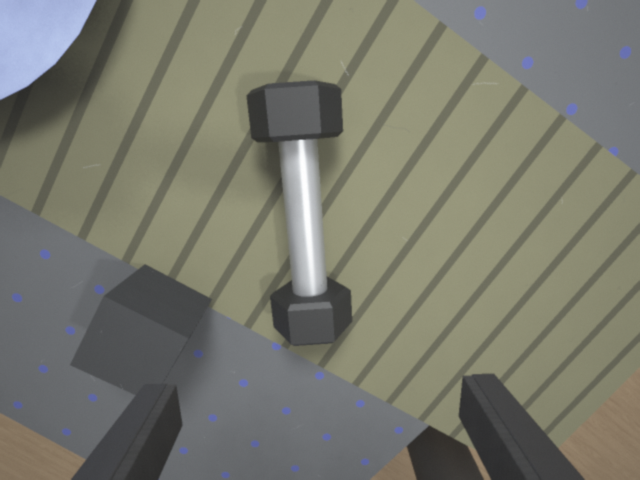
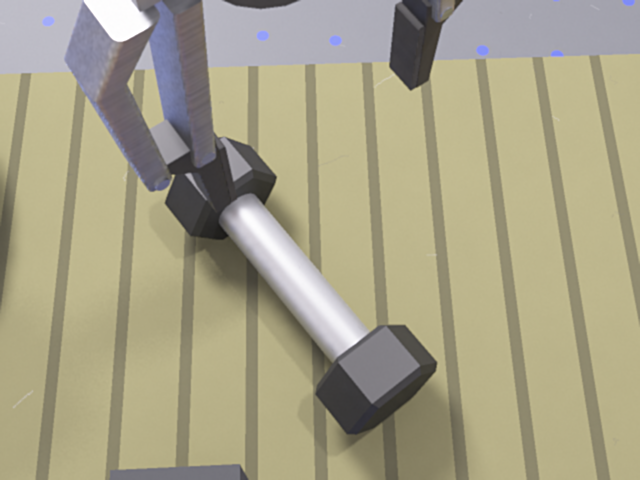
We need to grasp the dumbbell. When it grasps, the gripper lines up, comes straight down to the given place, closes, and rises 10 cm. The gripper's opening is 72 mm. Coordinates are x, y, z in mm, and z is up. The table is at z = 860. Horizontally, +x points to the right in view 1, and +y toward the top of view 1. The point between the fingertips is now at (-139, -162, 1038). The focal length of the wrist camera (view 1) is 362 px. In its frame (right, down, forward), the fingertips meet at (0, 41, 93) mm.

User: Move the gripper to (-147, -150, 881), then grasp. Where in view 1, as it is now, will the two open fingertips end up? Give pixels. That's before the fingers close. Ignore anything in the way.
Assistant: (250, 220) and (358, 217)

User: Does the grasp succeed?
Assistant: Yes.
